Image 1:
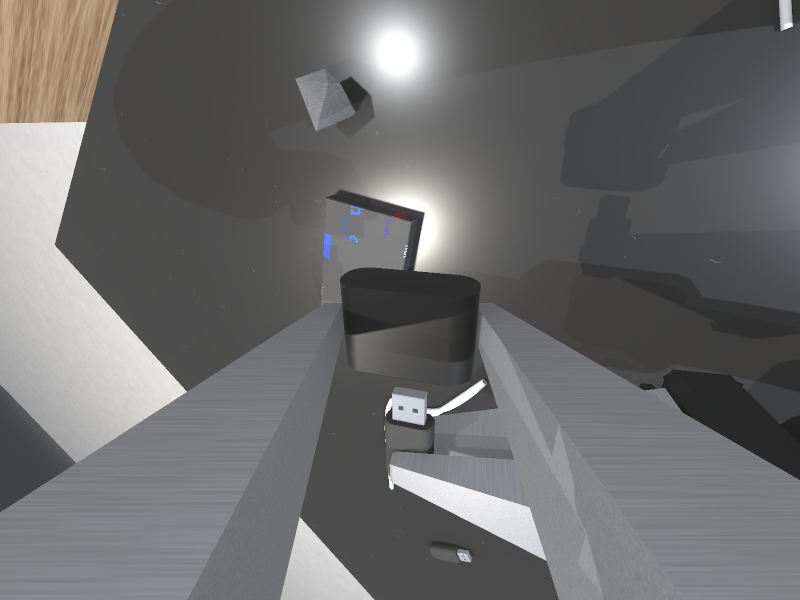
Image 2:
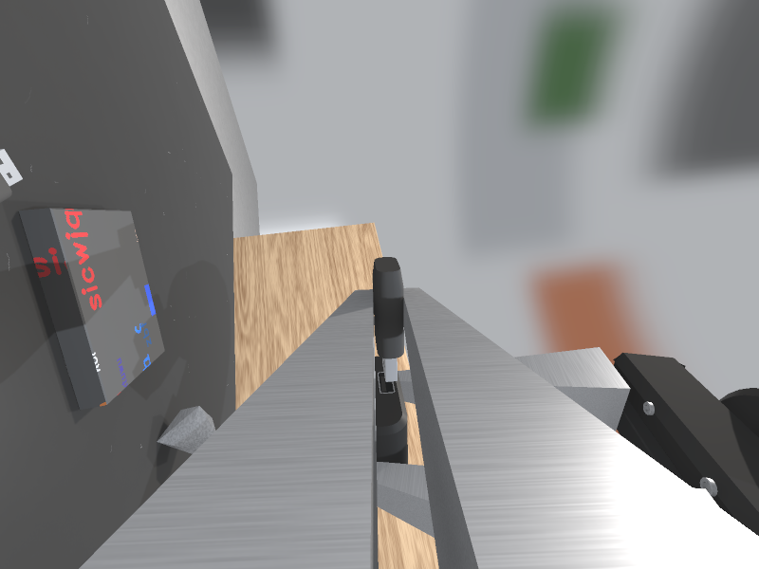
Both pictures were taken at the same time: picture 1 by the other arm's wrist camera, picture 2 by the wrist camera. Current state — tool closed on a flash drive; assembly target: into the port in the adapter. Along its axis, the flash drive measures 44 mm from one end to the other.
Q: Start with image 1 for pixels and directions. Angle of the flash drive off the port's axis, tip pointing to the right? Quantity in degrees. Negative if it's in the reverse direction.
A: 0

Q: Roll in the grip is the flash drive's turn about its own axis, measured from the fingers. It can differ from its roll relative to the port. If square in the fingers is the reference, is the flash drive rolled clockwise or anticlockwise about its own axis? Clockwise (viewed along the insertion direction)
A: Anticlockwise

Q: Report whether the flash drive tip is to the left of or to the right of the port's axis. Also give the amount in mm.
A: Right, 3.3 mm

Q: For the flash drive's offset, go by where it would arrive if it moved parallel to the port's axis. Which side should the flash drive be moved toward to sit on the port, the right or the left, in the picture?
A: left

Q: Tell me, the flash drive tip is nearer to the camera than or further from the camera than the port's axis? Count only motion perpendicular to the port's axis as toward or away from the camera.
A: Nearer
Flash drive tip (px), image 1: [409, 392]
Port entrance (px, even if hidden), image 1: [400, 371]
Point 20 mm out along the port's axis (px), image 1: [400, 415]
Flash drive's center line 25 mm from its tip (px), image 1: [409, 444]
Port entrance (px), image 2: [385, 382]
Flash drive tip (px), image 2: [389, 372]
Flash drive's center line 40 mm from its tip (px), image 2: [387, 274]
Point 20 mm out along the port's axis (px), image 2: [384, 339]
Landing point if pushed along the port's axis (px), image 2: [390, 388]
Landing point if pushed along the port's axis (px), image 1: [409, 375]

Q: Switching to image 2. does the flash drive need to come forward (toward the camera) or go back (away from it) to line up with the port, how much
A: back, 3.6 mm

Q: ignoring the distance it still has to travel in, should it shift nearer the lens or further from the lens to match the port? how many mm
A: further from the lens, 3.6 mm

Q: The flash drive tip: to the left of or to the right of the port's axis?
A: Right

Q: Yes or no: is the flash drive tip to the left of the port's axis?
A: No
